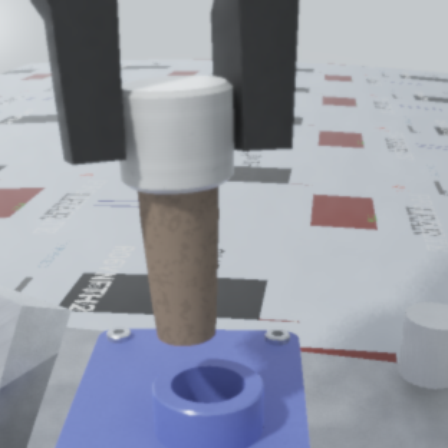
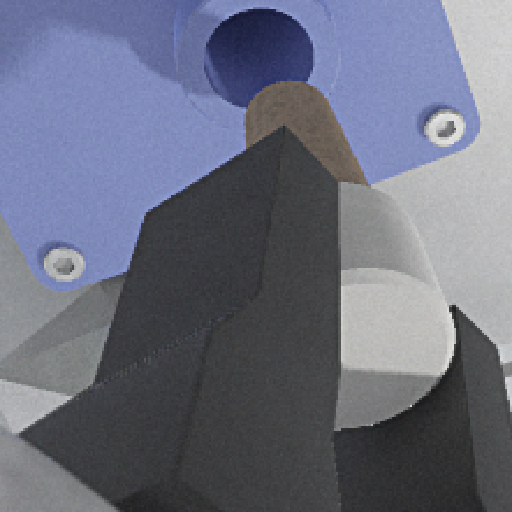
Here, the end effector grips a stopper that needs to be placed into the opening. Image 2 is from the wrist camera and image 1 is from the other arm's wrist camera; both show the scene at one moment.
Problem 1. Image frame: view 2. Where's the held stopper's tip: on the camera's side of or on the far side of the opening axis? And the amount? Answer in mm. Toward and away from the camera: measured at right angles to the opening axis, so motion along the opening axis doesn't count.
far side, 3.6 mm
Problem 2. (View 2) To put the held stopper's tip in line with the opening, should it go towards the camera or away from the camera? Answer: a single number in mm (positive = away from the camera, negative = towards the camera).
-3.6
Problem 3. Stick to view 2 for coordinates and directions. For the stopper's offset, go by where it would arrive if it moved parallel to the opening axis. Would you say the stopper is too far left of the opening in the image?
No
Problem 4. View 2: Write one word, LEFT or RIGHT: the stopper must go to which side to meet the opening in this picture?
LEFT
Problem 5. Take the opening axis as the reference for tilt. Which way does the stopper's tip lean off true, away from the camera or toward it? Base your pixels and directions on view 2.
Toward
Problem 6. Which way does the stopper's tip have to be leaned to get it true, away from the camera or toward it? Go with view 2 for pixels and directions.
Away
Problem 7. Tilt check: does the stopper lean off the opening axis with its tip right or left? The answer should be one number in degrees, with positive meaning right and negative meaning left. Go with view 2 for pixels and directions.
-1
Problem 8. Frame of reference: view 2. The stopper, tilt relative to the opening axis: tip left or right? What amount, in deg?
left, 1°
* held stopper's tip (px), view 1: (186, 332)
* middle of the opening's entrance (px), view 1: (207, 383)
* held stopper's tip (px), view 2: (288, 120)
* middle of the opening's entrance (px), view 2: (259, 59)
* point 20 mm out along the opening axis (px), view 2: (274, 129)
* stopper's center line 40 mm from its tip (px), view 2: (342, 314)
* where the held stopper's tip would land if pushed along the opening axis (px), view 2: (278, 80)
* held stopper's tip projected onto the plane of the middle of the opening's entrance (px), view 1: (188, 387)
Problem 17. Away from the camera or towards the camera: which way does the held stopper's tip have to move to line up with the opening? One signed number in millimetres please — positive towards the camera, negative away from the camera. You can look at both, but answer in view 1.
-1.1
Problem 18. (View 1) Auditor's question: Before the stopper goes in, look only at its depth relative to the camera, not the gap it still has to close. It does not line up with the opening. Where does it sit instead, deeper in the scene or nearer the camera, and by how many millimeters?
Nearer the camera, 1.1 mm
